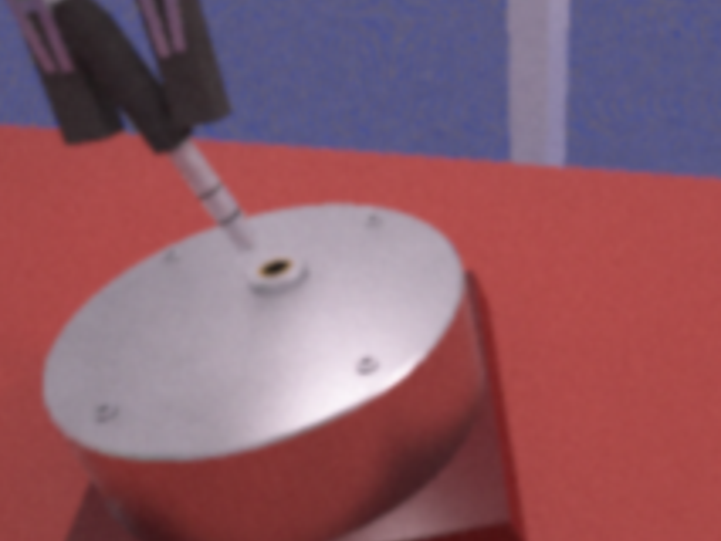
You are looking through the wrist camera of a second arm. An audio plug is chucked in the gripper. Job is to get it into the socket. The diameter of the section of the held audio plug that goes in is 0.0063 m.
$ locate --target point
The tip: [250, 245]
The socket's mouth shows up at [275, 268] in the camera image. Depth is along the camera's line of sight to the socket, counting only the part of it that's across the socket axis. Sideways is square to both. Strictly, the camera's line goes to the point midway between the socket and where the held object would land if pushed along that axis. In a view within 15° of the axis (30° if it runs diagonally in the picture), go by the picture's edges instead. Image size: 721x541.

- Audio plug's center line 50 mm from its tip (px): [114, 60]
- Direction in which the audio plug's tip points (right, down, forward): [0.37, 0.71, 0.60]
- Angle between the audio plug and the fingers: 20°
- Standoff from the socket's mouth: 6 mm
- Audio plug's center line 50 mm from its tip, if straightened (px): [171, 41]
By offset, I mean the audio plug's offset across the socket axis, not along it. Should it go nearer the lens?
Yes
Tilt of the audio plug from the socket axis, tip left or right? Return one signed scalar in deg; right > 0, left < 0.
+14
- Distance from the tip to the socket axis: 5 mm
